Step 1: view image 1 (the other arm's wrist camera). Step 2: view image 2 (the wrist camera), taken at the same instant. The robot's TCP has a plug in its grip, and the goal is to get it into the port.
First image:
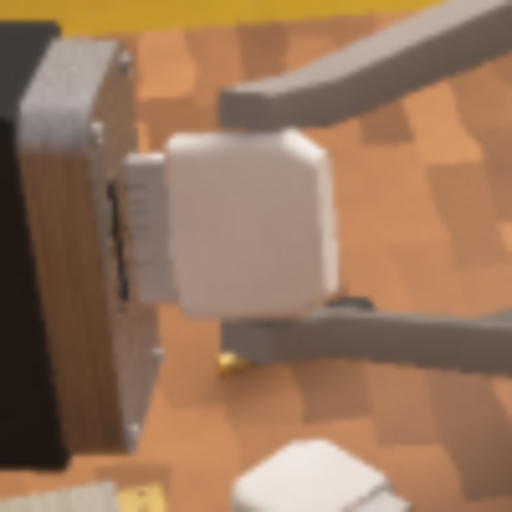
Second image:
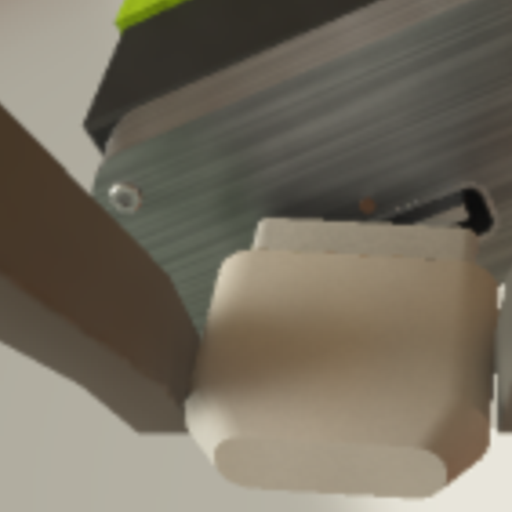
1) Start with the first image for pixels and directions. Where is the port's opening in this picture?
(117, 245)
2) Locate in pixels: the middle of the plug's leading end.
(137, 230)
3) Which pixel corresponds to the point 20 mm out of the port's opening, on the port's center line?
(219, 248)
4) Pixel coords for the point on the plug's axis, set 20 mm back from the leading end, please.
(235, 227)
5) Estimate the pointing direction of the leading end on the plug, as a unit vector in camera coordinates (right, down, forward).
[-0.96, 0.01, 0.27]
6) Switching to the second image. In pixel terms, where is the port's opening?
(387, 244)
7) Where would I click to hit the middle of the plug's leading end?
(367, 242)
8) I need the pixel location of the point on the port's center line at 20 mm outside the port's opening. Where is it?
(385, 329)
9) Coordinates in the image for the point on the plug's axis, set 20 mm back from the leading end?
(349, 351)
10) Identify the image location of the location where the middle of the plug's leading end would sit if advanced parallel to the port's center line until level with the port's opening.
(368, 229)
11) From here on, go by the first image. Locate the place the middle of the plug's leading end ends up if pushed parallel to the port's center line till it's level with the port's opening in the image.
(119, 230)
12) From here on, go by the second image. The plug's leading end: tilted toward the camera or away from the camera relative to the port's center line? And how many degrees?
10.3 degrees toward
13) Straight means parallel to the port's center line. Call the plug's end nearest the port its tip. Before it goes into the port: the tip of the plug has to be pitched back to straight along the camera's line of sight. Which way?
Away from the lens
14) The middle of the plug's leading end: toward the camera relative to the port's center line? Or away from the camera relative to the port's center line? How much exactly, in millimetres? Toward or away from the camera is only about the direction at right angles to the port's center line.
2.2 mm toward
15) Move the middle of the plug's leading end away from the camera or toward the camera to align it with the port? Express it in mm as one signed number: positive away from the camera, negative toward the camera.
2.2
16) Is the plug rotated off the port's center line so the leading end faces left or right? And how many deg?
4.8 degrees right
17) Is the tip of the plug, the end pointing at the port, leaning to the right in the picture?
Yes
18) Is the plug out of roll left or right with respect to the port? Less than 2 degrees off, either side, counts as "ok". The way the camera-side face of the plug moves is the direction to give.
right
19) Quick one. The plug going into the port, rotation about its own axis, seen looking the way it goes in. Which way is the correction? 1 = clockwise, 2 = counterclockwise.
2
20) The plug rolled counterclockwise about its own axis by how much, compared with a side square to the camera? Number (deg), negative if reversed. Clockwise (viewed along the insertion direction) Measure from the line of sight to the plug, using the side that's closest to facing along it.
9.6
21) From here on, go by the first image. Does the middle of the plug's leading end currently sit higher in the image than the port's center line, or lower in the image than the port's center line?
higher
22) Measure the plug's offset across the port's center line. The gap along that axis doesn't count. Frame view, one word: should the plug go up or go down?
down
